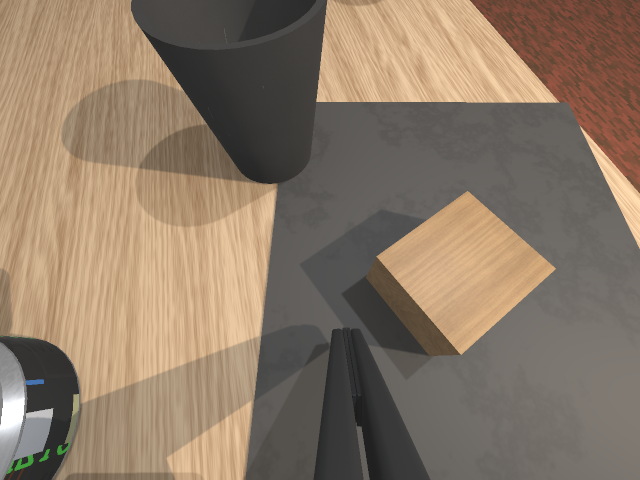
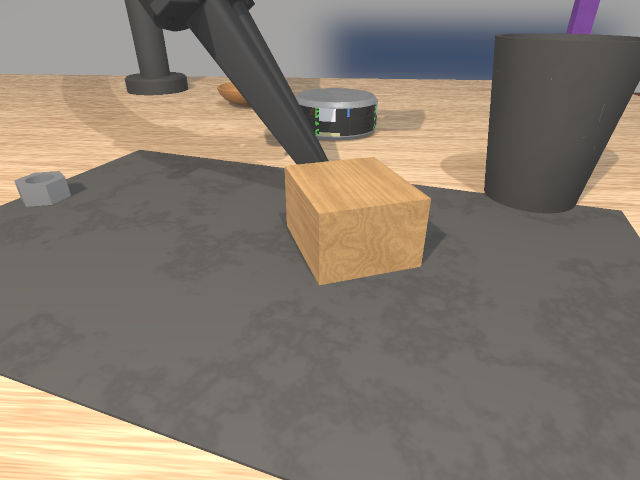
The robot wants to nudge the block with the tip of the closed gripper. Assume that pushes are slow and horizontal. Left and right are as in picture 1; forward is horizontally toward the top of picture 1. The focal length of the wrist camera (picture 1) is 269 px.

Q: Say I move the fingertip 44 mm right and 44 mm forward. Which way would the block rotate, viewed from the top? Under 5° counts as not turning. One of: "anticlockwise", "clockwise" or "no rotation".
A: clockwise
